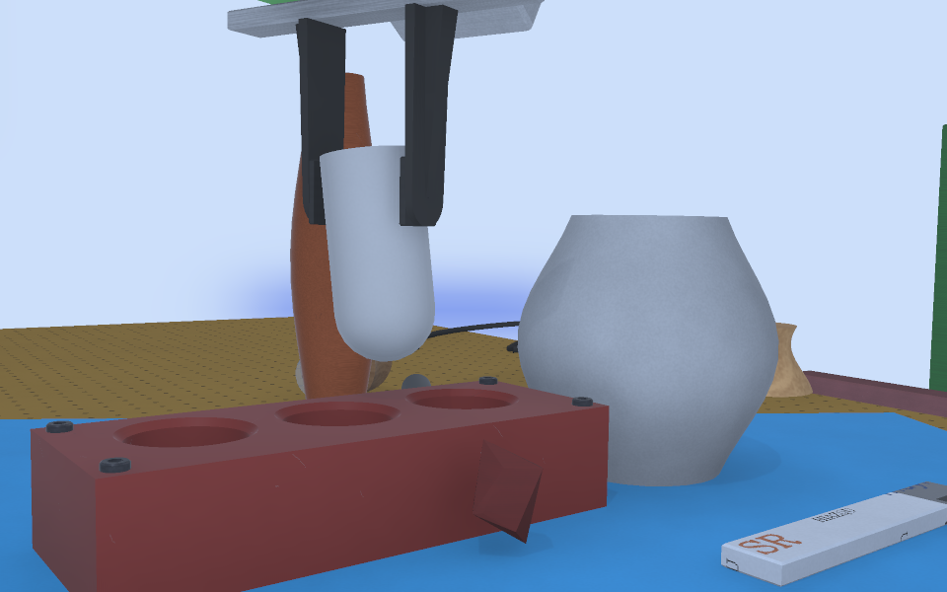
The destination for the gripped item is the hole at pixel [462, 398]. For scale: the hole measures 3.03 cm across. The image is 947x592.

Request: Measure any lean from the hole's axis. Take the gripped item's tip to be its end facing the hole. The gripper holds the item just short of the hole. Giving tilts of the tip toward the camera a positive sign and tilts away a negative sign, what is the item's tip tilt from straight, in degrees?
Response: +3°
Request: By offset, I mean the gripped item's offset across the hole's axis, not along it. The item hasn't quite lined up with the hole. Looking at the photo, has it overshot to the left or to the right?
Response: It has overshot to the left.
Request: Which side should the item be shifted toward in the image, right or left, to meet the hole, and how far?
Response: Right, 22 mm
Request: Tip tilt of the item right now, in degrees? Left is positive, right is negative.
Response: -6°
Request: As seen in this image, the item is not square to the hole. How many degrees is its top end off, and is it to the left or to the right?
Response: 6 degrees, to the left
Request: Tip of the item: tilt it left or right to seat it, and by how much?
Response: Left by 6°
